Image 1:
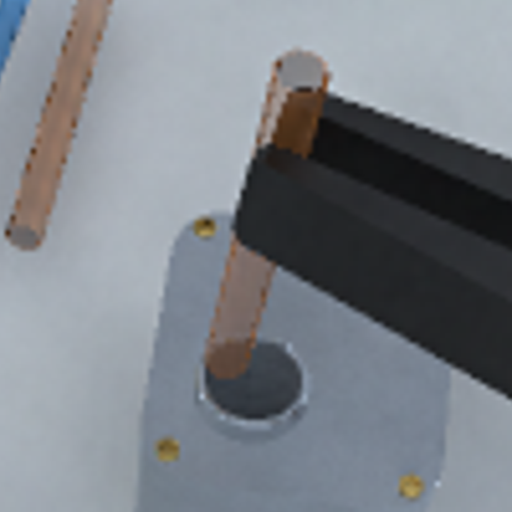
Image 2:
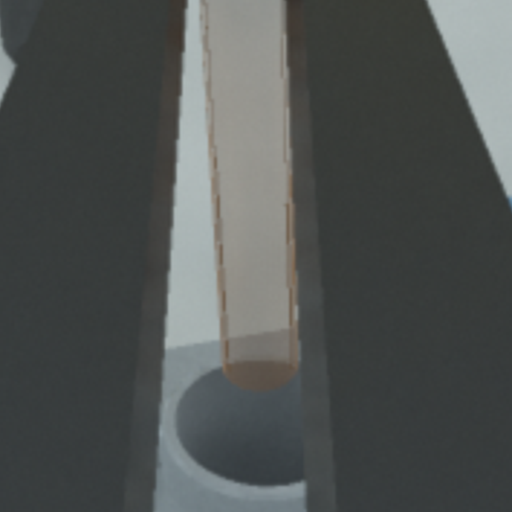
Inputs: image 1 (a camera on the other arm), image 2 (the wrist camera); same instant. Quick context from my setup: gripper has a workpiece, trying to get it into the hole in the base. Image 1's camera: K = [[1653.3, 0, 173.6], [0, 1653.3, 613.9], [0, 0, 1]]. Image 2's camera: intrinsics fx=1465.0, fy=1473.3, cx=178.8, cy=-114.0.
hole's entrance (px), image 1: (253, 379)
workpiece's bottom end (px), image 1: (225, 360)
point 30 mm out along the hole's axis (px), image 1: (273, 269)
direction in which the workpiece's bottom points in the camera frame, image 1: [-0.11, 0.38, 0.92]
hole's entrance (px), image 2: (263, 420)
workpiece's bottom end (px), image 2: (260, 362)
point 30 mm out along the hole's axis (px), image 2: (268, 154)
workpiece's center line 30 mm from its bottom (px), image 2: (248, 114)
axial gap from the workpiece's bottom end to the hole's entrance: 2 mm
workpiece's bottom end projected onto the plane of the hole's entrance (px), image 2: (259, 381)
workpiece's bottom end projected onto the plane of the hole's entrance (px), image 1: (224, 368)
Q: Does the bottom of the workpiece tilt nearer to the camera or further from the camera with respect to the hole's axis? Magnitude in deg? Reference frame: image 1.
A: further, 4.2°
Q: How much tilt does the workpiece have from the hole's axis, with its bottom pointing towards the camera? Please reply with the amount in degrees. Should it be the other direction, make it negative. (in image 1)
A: -4.2
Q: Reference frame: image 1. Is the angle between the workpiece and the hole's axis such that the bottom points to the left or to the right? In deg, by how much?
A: left, 3.4°
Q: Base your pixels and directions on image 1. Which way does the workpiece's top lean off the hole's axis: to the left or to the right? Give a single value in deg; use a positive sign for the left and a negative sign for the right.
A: -3.4
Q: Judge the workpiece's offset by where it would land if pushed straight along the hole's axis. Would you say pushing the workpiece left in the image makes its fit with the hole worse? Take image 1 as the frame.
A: Yes
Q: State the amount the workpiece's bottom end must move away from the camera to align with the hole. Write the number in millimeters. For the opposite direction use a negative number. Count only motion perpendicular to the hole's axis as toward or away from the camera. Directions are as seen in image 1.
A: -1
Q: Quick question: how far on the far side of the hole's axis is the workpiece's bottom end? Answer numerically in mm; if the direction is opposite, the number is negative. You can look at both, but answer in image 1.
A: +1
